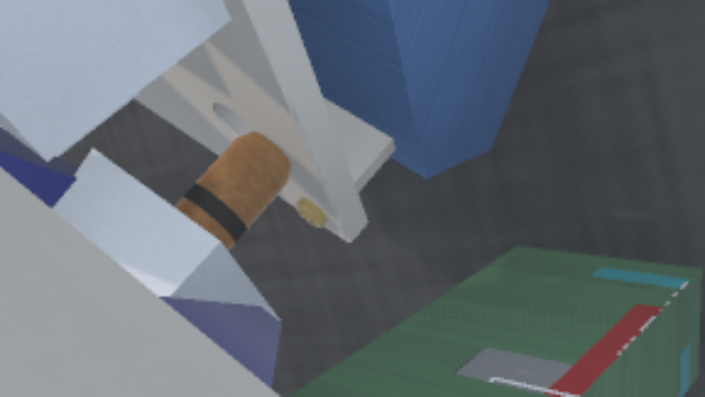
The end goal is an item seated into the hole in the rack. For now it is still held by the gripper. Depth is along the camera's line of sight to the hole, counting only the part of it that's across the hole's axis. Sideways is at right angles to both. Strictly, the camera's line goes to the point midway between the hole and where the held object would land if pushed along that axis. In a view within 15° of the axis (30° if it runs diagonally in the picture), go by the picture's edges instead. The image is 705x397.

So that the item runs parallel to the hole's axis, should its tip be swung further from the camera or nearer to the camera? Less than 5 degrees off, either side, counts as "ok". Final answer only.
ok
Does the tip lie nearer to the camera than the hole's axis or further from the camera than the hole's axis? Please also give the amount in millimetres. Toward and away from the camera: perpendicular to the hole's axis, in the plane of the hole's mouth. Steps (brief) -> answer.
Tip at (271, 149), hole at (241, 129)
Gap along the axis ≈ 0.2 mm
Pushed straight in, it lands at (272, 148)
Its miss has a component of 7.1 px nearer to the camera
Scale that way ≈ 1.85 px/mm
Offset = 7.1 / 1.85 = 3.8 mm
Answer: 3.8 mm nearer
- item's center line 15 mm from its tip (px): (197, 233)
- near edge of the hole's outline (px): (246, 122)
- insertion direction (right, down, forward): [0.63, -0.75, 0.22]
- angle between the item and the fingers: 70 degrees
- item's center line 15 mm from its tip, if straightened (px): (197, 232)
